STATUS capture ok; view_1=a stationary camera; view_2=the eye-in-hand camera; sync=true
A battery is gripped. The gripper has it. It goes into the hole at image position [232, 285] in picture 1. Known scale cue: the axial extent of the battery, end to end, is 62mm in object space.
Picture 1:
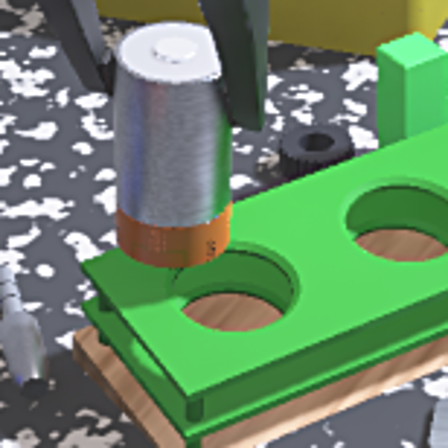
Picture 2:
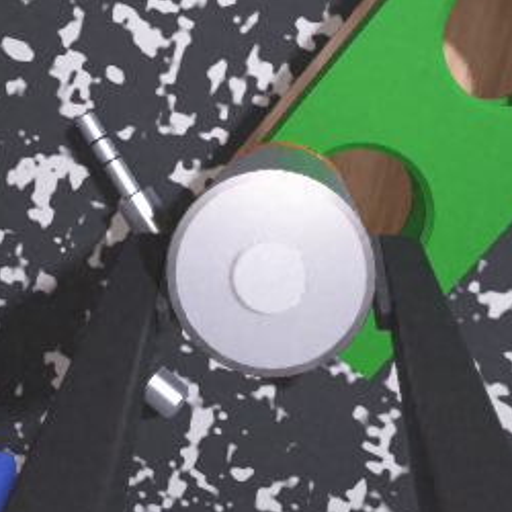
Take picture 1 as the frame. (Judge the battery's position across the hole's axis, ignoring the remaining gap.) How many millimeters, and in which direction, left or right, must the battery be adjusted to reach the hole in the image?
18 mm, right
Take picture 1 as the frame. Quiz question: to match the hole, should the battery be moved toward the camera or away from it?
Toward it
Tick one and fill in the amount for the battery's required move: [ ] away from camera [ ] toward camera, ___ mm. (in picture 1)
Toward camera, 11 mm
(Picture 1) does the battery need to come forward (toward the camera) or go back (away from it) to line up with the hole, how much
forward, 11 mm
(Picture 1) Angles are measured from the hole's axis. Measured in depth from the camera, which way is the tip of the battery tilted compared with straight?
Toward the camera
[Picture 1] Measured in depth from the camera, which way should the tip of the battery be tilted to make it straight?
Away from the camera
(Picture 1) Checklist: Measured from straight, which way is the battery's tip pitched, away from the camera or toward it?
The tip is pitched 6.3° toward the camera.
